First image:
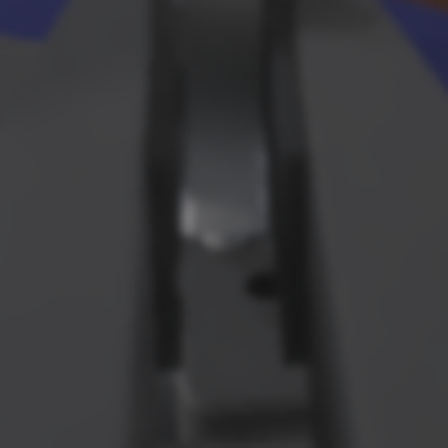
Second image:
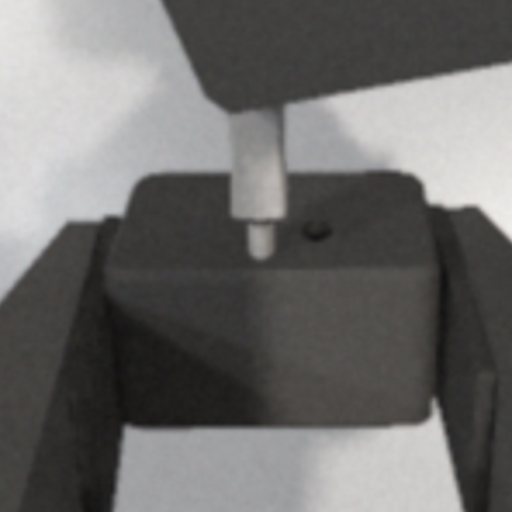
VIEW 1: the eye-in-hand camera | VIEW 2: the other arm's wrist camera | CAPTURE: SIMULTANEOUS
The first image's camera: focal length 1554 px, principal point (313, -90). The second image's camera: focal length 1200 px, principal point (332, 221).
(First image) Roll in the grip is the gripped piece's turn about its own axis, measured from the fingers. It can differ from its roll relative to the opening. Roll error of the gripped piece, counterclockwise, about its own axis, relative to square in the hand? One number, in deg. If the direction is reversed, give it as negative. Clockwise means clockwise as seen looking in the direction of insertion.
0

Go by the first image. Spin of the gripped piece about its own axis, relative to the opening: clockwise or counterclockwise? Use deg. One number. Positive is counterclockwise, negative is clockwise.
-1

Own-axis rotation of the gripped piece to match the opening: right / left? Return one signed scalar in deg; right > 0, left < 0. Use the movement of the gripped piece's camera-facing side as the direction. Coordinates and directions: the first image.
1

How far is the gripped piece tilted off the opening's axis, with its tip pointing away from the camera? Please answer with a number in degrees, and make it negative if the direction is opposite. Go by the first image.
0

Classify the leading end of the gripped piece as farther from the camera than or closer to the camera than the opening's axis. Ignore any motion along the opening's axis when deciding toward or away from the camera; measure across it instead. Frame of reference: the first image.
Farther

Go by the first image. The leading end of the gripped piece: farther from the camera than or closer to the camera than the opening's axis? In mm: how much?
Farther, 5 mm

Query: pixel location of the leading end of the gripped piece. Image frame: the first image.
(224, 237)

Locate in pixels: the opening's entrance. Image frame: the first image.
(268, 285)

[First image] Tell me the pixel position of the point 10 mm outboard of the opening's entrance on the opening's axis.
(270, 224)

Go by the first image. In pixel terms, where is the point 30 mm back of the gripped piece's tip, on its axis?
(221, 25)

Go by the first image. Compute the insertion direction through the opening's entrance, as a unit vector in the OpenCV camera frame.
[-0.04, 0.67, 0.74]

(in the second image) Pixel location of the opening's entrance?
(316, 230)

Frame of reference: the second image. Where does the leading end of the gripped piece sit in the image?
(262, 247)

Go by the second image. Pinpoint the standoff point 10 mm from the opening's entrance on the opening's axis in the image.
(315, 127)

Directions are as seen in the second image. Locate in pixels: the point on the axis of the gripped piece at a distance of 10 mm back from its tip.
(258, 142)

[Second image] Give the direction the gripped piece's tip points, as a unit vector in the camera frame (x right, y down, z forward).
[0.01, 0.90, 0.44]

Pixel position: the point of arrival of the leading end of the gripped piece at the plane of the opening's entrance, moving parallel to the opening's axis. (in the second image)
(262, 249)

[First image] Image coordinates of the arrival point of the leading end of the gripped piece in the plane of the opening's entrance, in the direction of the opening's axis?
(224, 238)

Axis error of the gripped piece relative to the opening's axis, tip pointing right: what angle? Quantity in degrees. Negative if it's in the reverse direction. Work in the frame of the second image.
0
